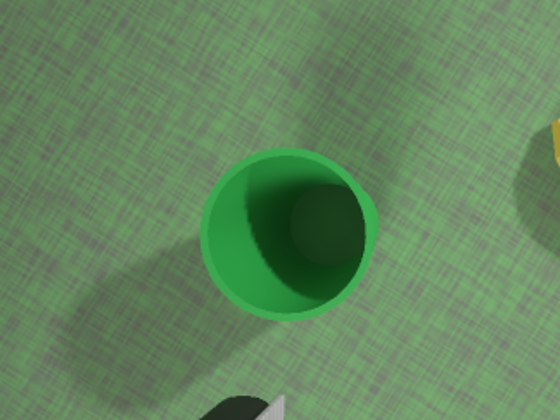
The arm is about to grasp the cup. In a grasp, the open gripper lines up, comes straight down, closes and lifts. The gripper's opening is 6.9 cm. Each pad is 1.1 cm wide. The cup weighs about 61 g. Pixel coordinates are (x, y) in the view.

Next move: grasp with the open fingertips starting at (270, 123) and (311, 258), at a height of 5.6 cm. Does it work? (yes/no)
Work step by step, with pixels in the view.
Way in: clear.
The fingers overlap it by 2.9 cm from their tips.
Width at the pads: 0.6 cm
Once gripped, the pads press on it about 5° from head-on.
Weight: about 61 g
Center of mass: (314, 228), 3.5 cm horizontally from the middle of where it's gripped
The pads can hold that.
Answer: yes
